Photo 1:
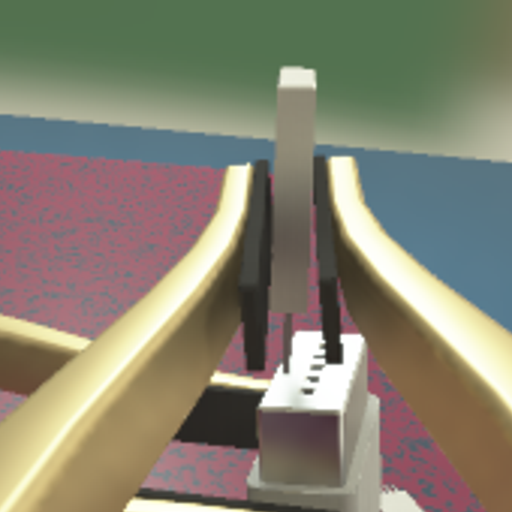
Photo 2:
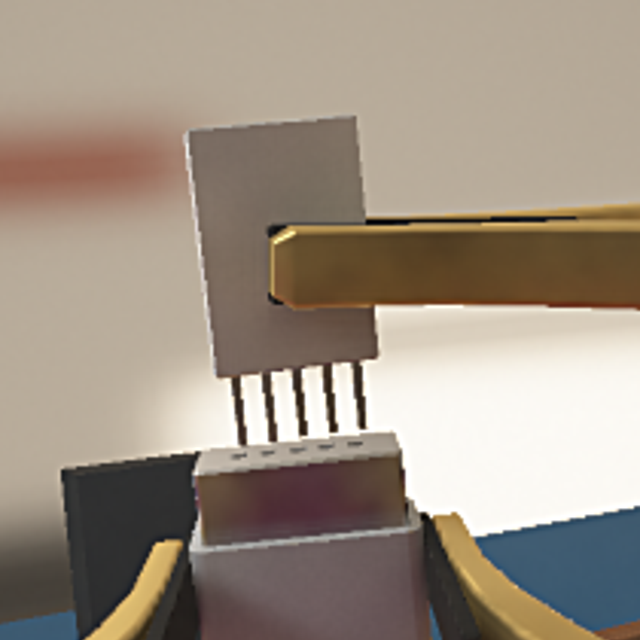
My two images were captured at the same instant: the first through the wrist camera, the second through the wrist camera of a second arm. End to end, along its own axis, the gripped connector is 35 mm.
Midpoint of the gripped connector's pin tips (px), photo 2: (303, 437)
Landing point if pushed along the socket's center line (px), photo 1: (287, 368)
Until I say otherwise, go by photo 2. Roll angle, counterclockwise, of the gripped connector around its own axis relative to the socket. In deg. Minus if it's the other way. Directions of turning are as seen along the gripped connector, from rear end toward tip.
10
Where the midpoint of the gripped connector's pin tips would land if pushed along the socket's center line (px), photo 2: (305, 457)
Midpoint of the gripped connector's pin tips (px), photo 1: (287, 350)
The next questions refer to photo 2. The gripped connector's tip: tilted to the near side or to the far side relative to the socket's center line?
Near side
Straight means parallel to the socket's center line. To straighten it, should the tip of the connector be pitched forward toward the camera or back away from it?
The tip should be pitched back away from the camera.
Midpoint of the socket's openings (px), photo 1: (316, 367)
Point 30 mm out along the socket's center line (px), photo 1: (311, 134)
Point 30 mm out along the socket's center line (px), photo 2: (269, 193)
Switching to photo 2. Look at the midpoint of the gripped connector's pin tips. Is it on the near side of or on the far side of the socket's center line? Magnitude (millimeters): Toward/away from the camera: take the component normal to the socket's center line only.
Near side, 3.6 mm
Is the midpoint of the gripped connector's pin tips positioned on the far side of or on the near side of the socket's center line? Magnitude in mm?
Near side, 3.6 mm
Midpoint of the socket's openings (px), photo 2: (297, 449)
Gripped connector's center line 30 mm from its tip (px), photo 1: (295, 117)
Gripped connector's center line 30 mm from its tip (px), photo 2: (274, 171)
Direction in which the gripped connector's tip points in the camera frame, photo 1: [-0.04, 1.00, 0.07]
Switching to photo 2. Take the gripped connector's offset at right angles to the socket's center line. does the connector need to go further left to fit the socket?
yes
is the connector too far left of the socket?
no
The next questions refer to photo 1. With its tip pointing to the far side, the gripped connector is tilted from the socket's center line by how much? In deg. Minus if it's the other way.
0
